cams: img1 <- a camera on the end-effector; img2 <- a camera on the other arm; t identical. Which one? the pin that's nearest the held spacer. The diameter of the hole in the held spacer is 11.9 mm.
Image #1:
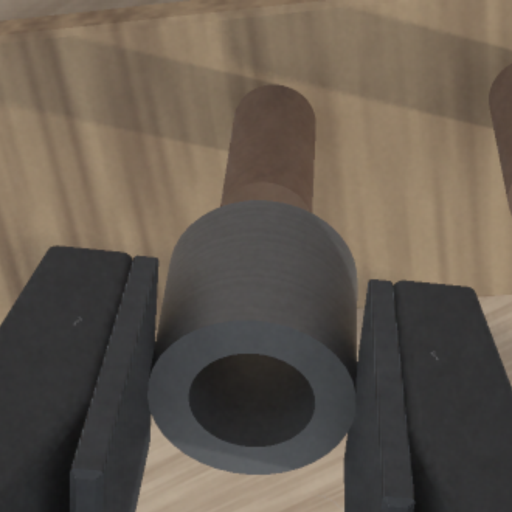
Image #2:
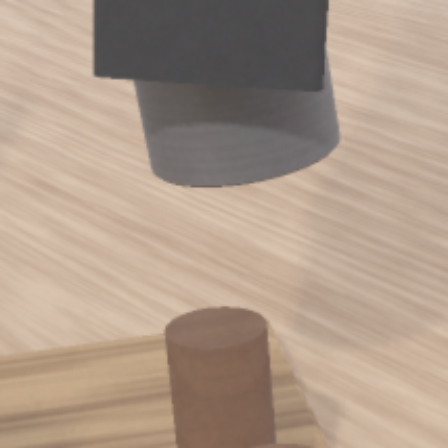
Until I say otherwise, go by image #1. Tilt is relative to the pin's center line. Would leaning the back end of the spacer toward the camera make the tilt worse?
No
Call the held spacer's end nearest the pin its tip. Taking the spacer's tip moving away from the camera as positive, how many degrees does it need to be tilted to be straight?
5°
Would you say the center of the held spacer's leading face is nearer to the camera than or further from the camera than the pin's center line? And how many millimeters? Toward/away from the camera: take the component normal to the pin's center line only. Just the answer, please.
nearer, 4.8 mm
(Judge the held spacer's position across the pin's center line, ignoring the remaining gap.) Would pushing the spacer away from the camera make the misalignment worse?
No
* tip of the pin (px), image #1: (265, 224)
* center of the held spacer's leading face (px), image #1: (263, 277)
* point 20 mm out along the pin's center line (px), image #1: (256, 318)
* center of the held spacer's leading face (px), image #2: (246, 153)
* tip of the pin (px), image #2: (215, 327)
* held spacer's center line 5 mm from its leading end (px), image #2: (237, 107)
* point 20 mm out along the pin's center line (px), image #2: (199, 149)
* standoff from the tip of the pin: 19.5 mm
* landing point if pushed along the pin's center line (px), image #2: (260, 326)
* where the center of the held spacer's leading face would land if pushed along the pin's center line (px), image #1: (271, 188)
